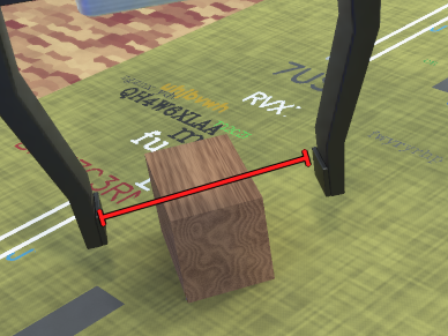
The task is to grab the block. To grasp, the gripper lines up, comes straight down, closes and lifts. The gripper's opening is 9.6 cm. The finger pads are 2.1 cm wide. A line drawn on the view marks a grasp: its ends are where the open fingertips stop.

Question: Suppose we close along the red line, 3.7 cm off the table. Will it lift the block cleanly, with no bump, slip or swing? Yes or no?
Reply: Yes
